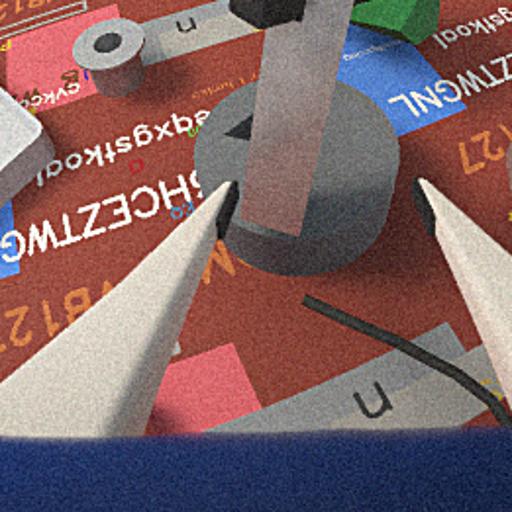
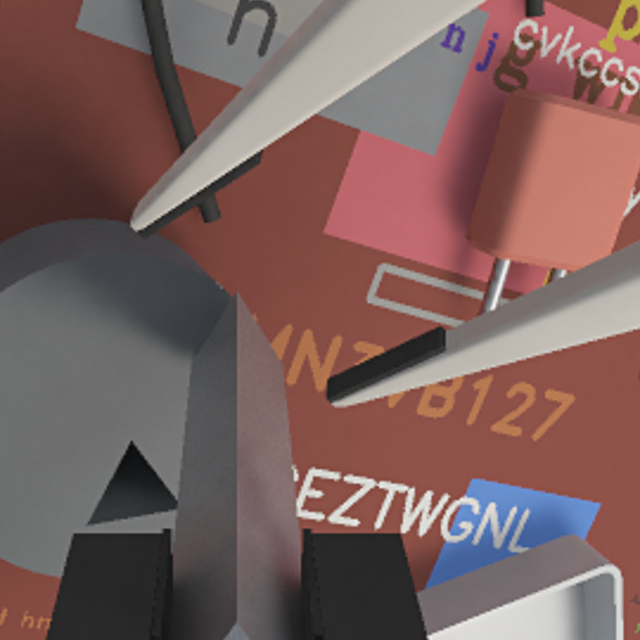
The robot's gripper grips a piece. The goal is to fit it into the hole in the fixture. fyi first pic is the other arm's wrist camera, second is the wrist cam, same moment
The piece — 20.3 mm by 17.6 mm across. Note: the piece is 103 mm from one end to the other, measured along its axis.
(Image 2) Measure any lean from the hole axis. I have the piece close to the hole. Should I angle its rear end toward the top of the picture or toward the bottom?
Top
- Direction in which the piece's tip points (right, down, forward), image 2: [0.00, -0.41, 0.91]
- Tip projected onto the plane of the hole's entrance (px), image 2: (230, 333)
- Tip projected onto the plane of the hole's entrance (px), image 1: (275, 222)
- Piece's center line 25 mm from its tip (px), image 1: (284, 159)
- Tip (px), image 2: (237, 340)
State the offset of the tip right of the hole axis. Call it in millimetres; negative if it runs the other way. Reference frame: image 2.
+23.3
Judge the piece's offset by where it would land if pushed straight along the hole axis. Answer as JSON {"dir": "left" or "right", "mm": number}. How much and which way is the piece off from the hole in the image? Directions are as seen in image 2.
{"dir": "right", "mm": 23.3}
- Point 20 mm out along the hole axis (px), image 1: (252, 93)
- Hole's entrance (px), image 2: (134, 492)
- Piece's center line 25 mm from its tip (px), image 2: (237, 393)
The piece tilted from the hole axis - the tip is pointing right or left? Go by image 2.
Right
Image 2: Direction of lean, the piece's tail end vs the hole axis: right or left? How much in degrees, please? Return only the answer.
18 deg left
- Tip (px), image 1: (274, 216)
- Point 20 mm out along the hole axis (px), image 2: (154, 537)
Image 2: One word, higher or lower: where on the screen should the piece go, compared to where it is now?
lower
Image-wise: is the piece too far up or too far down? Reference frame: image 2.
Too far up
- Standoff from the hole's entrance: 4.7 mm
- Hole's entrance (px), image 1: (256, 128)
